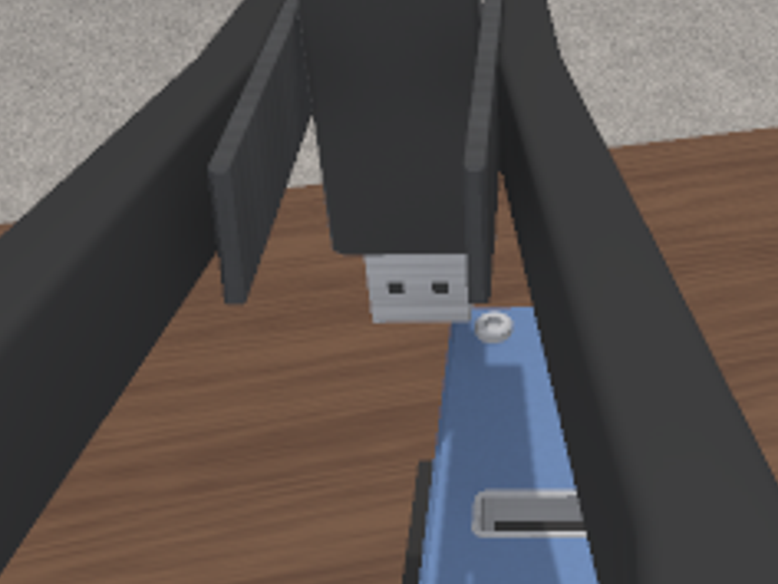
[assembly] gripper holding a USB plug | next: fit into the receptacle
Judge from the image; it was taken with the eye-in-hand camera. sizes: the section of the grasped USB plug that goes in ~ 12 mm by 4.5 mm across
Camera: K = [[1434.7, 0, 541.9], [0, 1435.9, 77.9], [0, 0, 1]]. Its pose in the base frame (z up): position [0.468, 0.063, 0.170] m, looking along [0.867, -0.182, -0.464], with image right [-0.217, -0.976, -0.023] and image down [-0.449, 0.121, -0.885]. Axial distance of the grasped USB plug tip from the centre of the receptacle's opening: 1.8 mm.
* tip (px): (423, 310)
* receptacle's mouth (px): (541, 513)
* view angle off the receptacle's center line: 45 deg
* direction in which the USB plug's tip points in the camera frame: [0.03, 0.84, 0.55]
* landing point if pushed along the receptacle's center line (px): (424, 322)
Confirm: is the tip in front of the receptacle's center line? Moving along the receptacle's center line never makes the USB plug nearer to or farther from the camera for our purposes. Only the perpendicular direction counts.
no
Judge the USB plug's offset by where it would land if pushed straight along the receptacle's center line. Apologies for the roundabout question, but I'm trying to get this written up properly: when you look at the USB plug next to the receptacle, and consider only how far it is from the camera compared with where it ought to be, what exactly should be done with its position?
Move it closer to the camera
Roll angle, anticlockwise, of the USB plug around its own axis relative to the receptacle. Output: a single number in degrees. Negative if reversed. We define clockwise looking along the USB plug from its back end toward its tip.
0
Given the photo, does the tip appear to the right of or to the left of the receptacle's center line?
left
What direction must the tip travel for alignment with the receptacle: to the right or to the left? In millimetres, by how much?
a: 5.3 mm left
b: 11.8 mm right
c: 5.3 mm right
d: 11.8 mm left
b
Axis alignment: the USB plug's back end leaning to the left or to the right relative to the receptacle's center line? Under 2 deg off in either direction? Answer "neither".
neither
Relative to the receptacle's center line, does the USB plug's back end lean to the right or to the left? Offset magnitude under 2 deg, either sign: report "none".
none
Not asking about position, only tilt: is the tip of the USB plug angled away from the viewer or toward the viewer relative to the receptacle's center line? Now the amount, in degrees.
6 deg away
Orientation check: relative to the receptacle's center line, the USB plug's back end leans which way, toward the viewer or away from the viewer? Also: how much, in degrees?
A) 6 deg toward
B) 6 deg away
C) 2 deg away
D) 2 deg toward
A
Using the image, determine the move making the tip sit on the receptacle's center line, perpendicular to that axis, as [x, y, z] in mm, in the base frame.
[-34.7, -7.0, 0.0]
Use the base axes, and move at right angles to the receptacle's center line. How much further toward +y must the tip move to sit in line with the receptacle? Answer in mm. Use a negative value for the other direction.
-7.0
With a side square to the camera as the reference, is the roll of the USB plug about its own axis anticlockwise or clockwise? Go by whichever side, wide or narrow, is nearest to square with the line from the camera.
clockwise
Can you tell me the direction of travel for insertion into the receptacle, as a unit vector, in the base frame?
[0.00, 0.00, -1.00]
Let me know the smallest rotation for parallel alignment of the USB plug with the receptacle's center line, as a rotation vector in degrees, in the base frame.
[2, 5, 0]
